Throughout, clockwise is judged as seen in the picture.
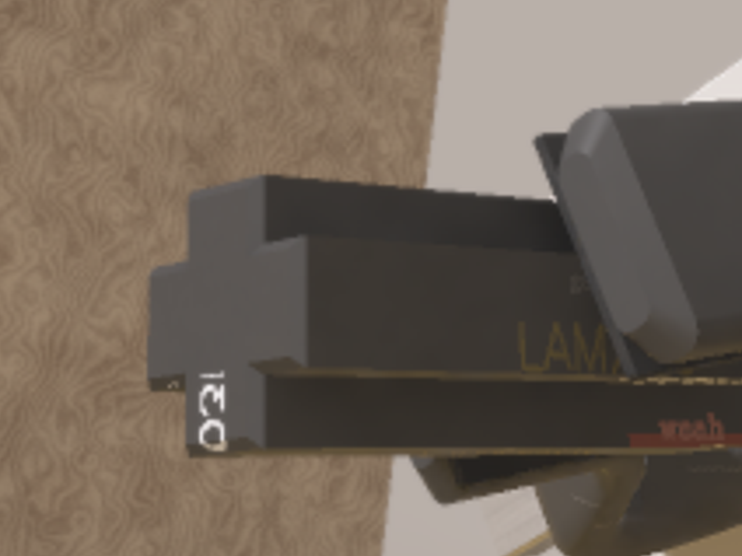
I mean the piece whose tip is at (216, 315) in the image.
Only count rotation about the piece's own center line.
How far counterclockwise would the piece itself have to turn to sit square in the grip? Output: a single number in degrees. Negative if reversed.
19
